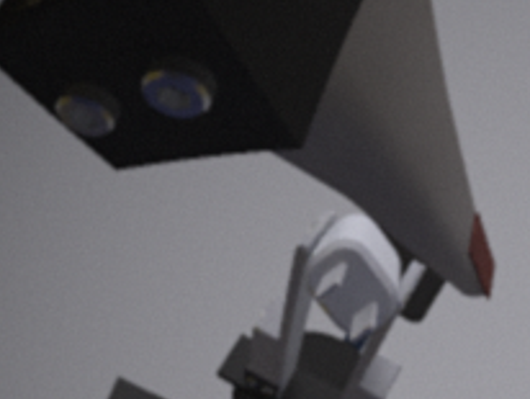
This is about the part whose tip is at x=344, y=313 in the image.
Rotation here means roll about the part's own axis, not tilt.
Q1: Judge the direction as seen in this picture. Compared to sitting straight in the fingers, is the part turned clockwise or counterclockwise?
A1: Clockwise
